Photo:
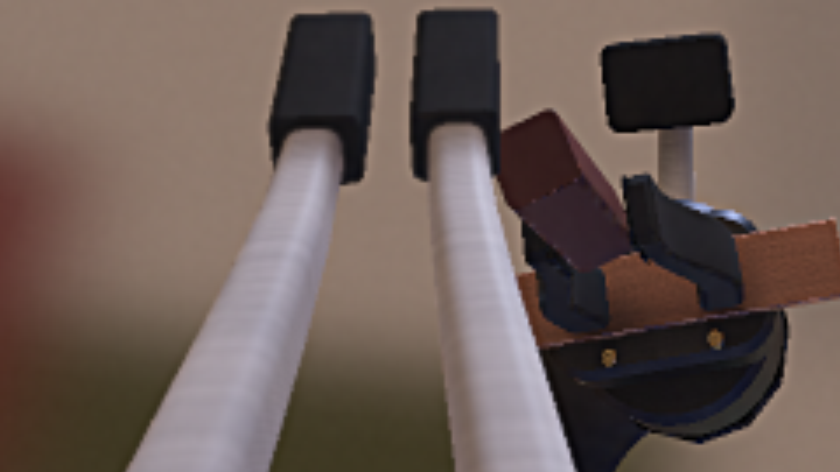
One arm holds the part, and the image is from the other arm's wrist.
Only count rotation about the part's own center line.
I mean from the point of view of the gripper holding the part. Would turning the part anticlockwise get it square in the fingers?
yes
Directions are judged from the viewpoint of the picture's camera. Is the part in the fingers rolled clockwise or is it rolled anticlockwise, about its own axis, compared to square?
anticlockwise
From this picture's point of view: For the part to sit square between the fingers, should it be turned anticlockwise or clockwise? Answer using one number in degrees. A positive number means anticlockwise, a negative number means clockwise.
-16
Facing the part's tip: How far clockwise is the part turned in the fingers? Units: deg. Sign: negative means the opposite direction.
-16
